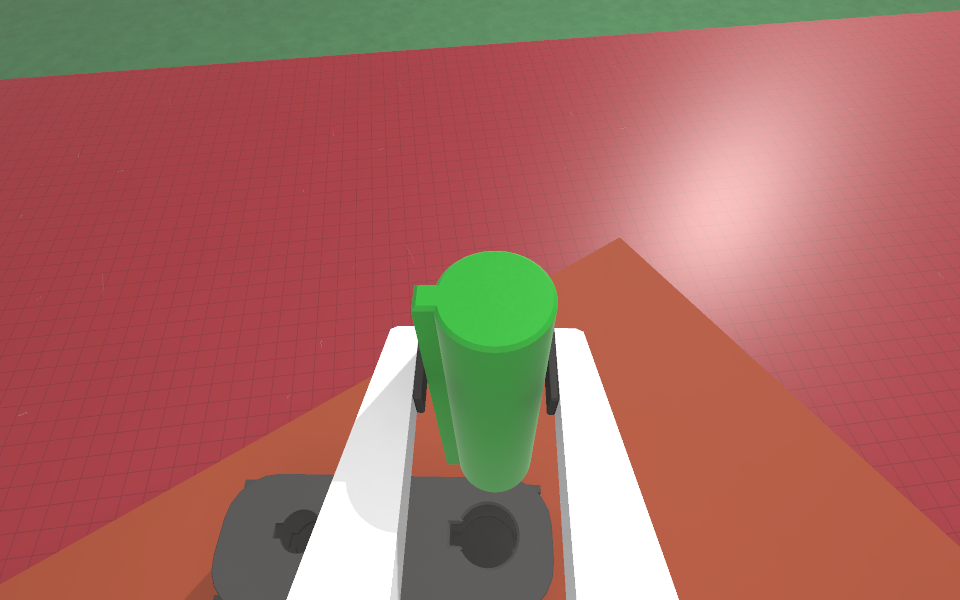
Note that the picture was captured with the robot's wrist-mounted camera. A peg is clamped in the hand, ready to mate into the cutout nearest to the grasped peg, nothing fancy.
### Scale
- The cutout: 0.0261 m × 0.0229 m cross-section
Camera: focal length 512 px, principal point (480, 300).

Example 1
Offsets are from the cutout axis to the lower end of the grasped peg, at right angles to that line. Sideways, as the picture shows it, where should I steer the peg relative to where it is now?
Further left

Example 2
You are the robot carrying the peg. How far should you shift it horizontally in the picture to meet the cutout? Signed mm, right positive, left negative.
-2 mm

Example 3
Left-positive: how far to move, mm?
2 mm

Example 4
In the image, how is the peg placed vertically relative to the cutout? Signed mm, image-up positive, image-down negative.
+8 mm

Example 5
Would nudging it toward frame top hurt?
Yes
